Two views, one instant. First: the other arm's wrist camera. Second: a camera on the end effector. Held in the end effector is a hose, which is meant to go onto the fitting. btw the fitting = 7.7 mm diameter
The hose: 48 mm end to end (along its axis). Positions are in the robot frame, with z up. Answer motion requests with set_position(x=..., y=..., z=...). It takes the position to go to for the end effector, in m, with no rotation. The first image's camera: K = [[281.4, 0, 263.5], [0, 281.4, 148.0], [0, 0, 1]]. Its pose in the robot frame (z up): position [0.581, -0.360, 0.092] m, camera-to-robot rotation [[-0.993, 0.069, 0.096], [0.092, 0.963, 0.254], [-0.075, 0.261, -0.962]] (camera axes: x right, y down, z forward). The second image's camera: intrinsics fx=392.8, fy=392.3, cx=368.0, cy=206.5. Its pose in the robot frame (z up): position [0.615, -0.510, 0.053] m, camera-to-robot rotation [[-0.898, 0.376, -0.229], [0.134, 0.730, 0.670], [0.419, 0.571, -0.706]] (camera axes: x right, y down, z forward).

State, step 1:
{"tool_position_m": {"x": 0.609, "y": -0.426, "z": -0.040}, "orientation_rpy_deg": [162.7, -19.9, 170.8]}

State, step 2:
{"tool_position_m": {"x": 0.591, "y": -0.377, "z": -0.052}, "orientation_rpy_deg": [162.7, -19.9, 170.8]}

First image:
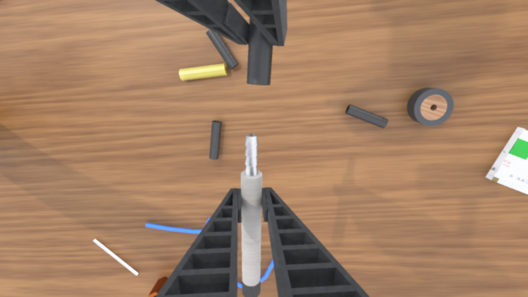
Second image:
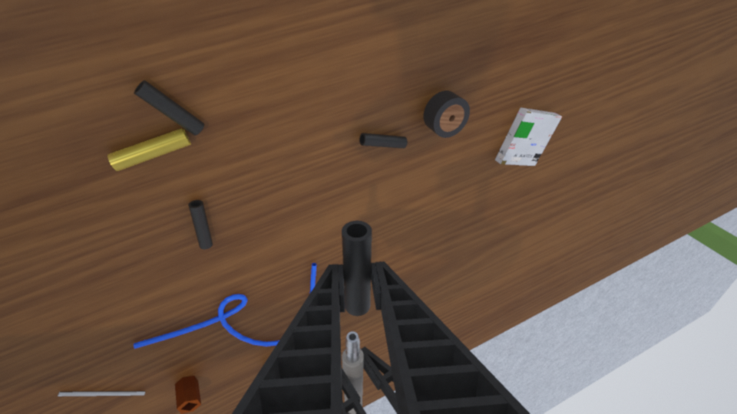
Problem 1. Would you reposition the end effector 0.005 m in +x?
set_position(x=0.596, y=-0.377, z=-0.052)

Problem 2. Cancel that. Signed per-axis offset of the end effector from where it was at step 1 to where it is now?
{"x": -0.018, "y": 0.049, "z": -0.012}
